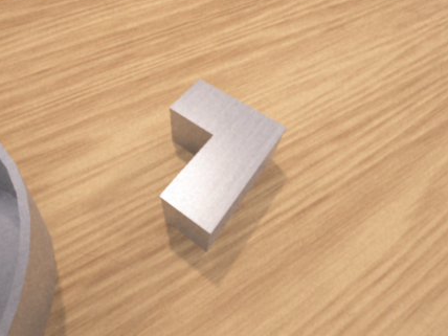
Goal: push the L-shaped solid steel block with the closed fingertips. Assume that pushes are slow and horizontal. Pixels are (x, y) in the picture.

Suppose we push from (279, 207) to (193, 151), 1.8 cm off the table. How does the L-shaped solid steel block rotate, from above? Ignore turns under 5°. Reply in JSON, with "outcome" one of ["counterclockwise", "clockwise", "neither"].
{"outcome": "clockwise"}
